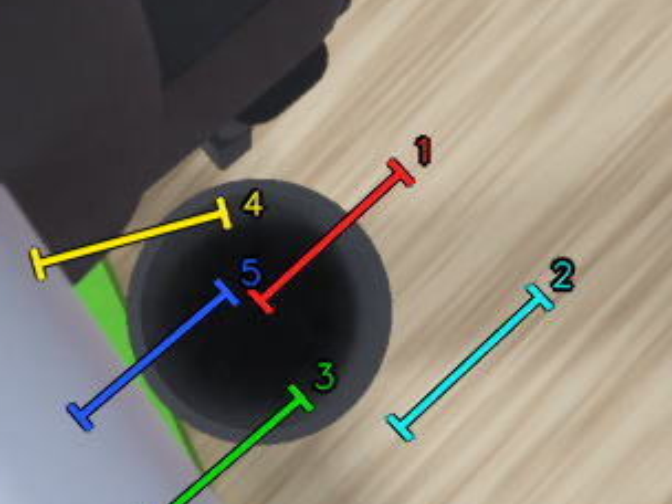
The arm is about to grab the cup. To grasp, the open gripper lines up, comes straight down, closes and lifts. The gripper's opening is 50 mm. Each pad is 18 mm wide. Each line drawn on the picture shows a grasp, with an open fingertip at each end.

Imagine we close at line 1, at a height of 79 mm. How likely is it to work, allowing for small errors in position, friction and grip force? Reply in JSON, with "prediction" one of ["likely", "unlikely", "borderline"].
{"prediction": "likely"}
